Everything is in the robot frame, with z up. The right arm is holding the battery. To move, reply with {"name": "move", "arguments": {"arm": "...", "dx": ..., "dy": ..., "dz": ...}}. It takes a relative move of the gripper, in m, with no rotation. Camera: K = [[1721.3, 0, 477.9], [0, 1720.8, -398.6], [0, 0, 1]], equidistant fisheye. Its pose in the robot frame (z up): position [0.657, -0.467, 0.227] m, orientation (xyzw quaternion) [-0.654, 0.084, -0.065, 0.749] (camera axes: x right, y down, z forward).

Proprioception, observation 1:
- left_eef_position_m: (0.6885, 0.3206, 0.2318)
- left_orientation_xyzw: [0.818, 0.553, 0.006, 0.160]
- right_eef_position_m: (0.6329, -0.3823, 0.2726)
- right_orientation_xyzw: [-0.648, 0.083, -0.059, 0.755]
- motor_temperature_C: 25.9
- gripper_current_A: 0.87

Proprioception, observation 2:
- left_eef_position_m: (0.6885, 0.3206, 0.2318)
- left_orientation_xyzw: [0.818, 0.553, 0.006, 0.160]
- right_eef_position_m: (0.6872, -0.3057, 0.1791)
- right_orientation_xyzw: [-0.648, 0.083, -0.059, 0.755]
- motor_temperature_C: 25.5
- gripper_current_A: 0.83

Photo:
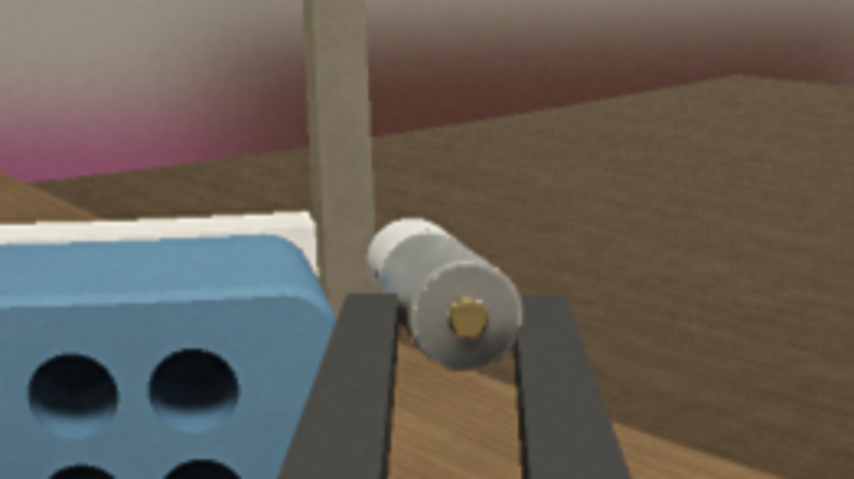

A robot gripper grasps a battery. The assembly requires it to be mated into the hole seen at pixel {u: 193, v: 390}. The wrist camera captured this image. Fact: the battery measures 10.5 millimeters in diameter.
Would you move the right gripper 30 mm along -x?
{"name": "move", "arguments": {"arm": "right", "dx": -0.0300, "dy": 0.0000, "dz": 0.0000}}
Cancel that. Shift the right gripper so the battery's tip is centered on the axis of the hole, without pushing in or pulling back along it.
{"name": "move", "arguments": {"arm": "right", "dx": -0.0258, "dy": 0.0000, "dz": -0.0168}}
